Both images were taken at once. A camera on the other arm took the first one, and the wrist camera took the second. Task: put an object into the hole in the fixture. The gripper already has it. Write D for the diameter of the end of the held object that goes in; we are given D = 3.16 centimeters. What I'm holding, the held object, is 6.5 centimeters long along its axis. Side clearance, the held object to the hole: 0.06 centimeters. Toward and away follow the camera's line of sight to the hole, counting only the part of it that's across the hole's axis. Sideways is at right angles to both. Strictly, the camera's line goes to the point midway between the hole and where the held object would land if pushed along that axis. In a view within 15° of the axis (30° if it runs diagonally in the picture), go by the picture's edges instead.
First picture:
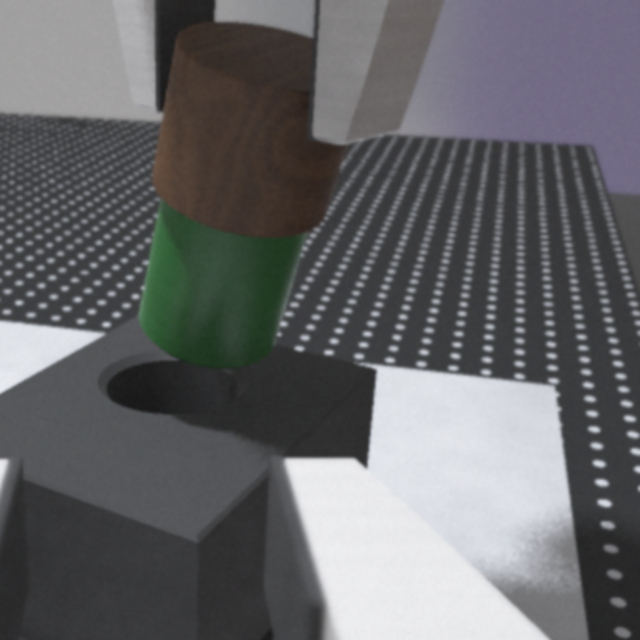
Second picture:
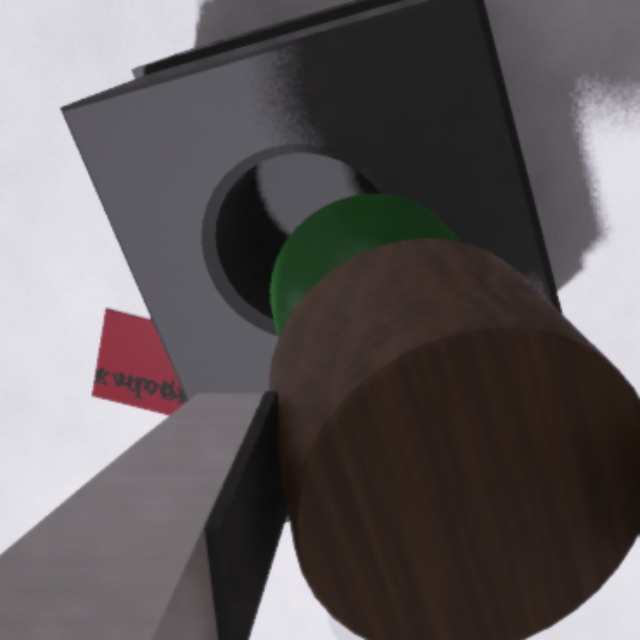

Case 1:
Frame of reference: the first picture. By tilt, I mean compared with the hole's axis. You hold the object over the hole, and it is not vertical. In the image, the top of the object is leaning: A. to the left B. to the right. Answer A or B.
B

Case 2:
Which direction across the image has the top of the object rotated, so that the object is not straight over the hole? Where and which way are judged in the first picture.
Right

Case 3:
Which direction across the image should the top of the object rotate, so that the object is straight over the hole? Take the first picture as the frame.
Left

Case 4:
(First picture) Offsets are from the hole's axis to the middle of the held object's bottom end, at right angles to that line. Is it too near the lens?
Yes

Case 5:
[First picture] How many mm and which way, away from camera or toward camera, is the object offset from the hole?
10 mm toward the camera.

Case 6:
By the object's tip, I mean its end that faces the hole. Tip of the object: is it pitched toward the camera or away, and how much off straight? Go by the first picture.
Away, 11.2°

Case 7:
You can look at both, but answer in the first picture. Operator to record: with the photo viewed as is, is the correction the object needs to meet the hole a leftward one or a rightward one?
Leftward

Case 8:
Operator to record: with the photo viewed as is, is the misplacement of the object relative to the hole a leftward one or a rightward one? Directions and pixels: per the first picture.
Rightward

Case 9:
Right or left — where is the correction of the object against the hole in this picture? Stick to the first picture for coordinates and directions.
Left
